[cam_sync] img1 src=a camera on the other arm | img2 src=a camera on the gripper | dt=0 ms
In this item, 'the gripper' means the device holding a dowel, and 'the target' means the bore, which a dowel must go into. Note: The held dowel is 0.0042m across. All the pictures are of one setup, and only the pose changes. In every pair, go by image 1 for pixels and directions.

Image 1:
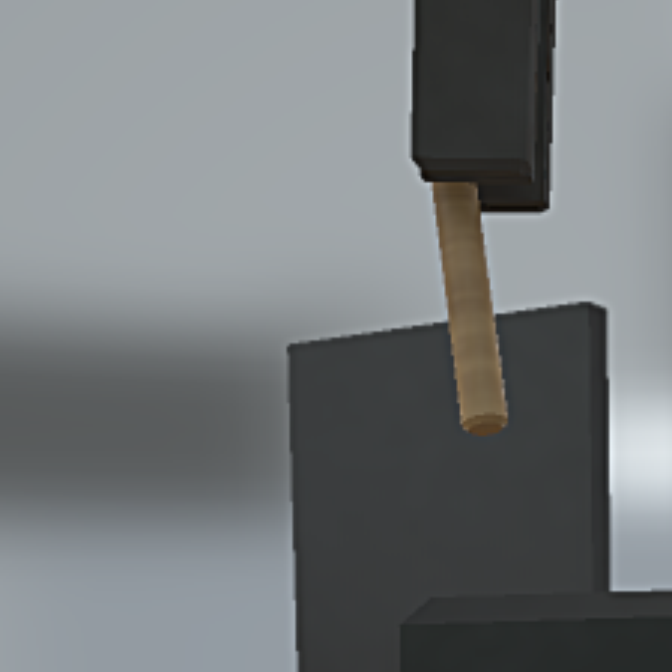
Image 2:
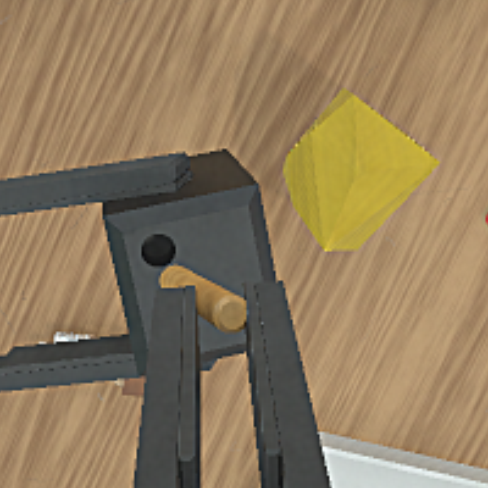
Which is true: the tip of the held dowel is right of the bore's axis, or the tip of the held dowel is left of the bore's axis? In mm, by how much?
0.9 mm right
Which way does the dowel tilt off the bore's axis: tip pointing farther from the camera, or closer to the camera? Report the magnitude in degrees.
9° closer
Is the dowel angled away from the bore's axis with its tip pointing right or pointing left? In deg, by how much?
5° right

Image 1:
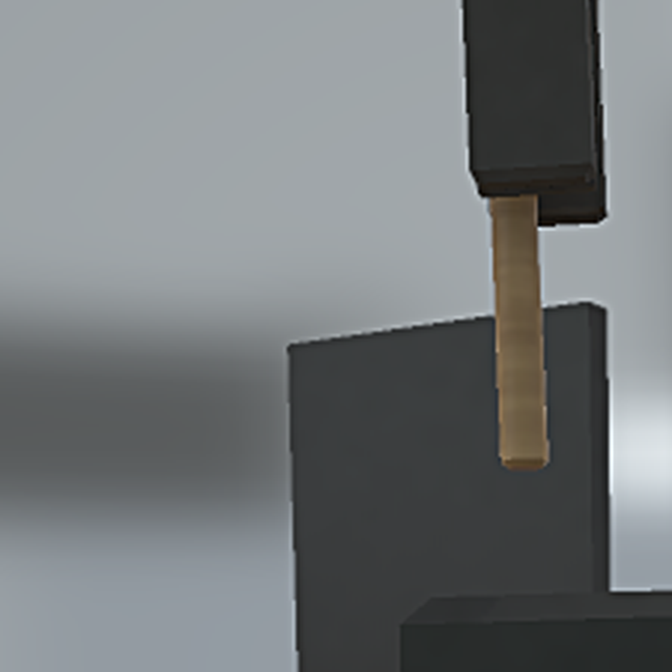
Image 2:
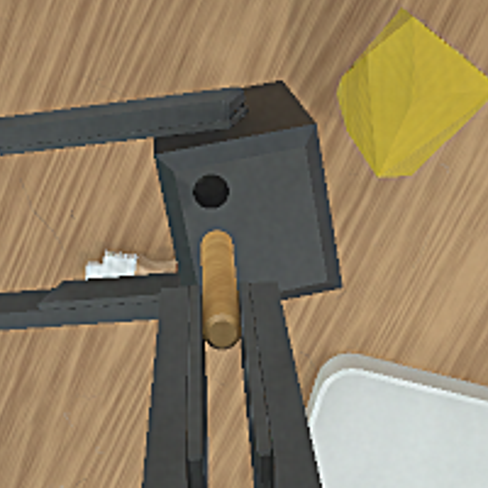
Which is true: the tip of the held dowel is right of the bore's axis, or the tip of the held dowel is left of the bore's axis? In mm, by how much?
4.3 mm right
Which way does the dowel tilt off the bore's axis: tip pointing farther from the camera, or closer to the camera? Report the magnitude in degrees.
2° farther
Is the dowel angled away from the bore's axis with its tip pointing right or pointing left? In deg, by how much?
1° right

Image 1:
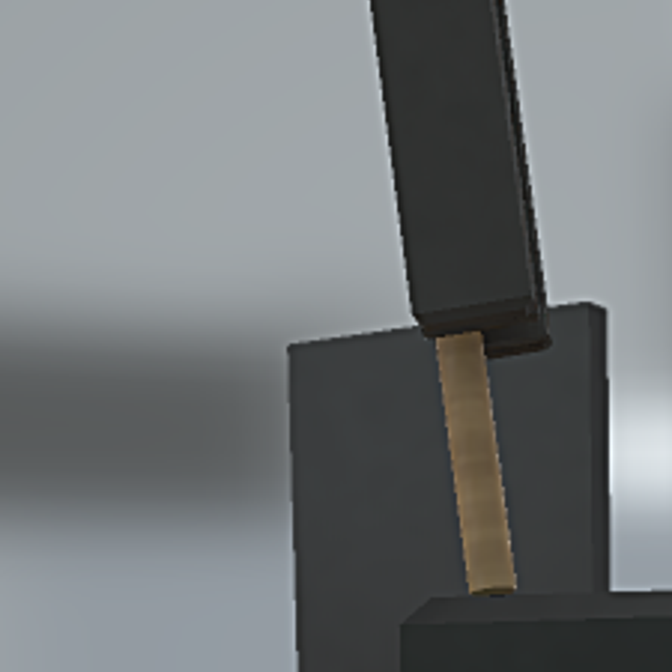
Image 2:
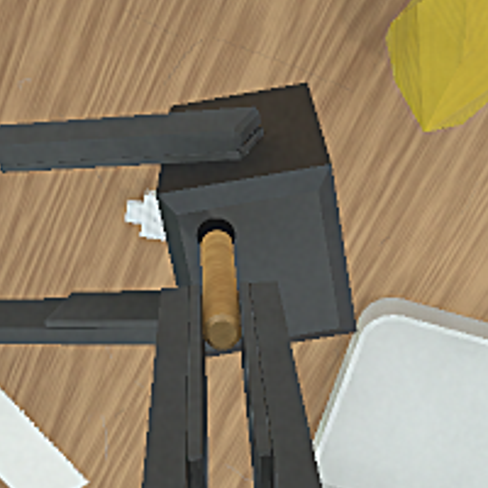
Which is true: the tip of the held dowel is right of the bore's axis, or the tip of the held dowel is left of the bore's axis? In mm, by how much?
1.1 mm right
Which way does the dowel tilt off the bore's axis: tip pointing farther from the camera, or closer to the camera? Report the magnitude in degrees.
3° closer
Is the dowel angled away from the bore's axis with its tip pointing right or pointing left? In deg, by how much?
6° right

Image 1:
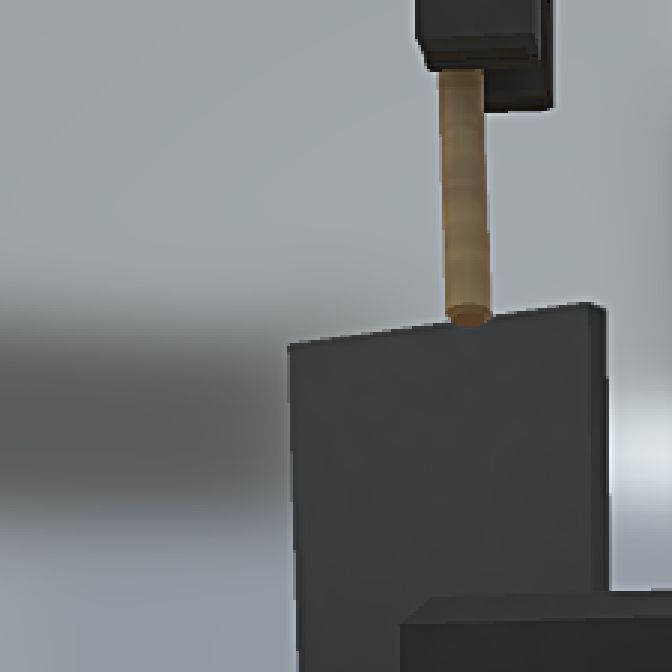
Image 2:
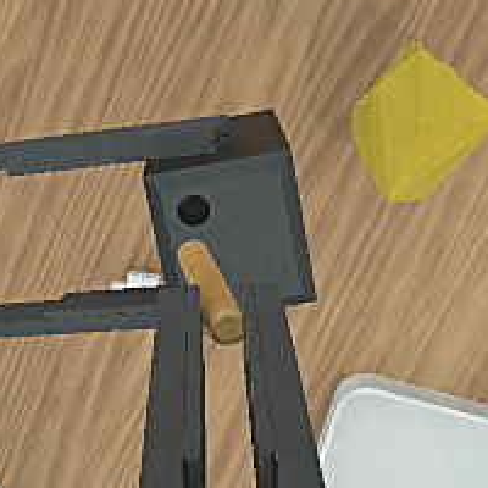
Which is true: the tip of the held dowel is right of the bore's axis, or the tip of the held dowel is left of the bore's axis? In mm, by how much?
0.3 mm left
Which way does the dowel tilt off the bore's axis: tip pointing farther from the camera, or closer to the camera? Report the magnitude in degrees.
7° closer
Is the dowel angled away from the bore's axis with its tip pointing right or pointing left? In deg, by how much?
0°

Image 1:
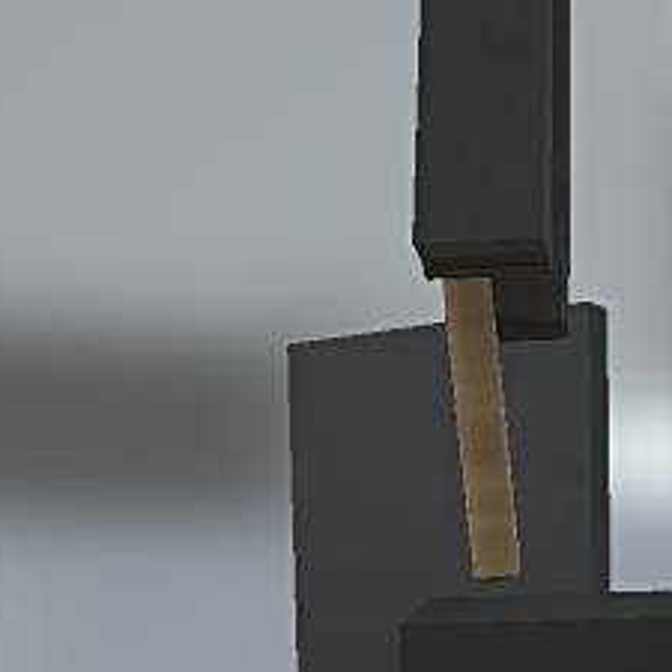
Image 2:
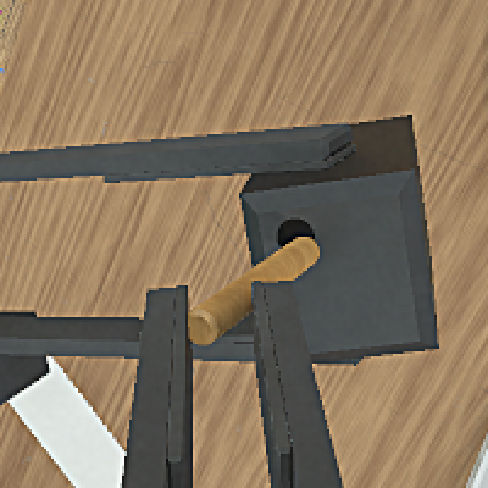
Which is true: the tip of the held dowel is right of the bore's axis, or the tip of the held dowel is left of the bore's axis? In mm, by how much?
1.5 mm right
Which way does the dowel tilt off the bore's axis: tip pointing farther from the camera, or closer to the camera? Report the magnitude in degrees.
15° farther
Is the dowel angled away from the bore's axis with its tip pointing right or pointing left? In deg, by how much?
4° right

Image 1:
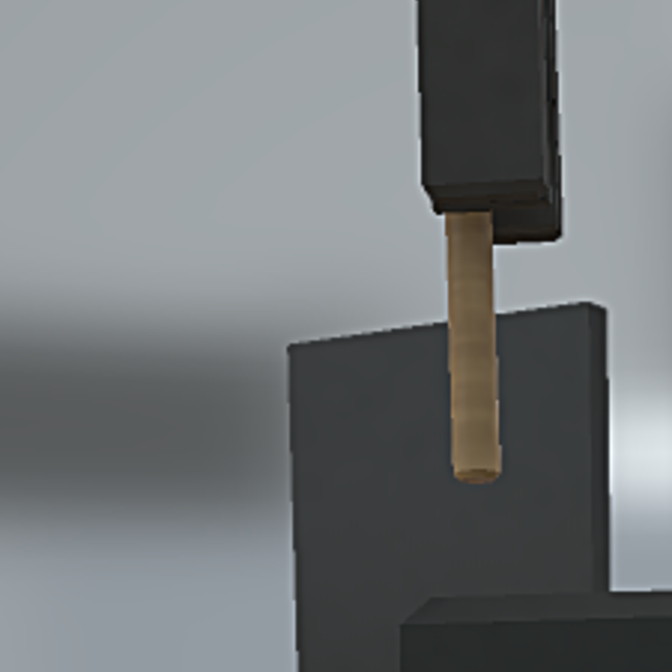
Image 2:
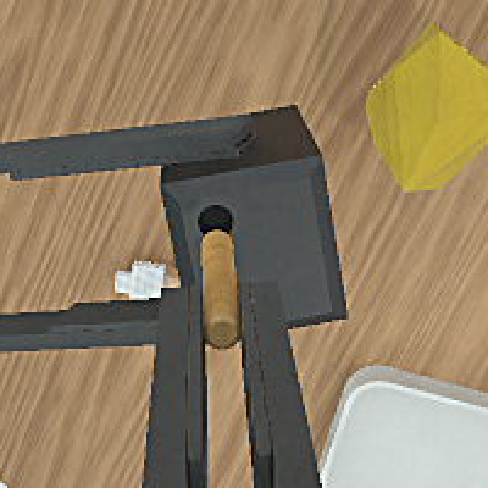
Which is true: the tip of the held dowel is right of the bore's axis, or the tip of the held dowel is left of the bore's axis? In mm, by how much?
0.0 mm
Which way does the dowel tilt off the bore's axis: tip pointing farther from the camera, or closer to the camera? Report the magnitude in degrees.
0°
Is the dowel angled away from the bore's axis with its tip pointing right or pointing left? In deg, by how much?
0°
